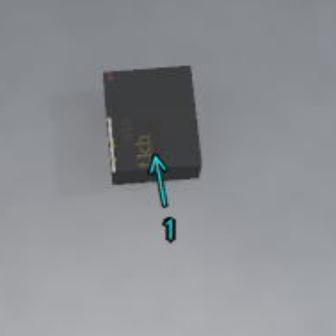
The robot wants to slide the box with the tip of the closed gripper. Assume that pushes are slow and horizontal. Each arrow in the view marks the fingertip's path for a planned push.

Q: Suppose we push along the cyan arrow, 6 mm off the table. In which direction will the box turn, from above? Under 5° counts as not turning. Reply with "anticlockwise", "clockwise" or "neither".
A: neither
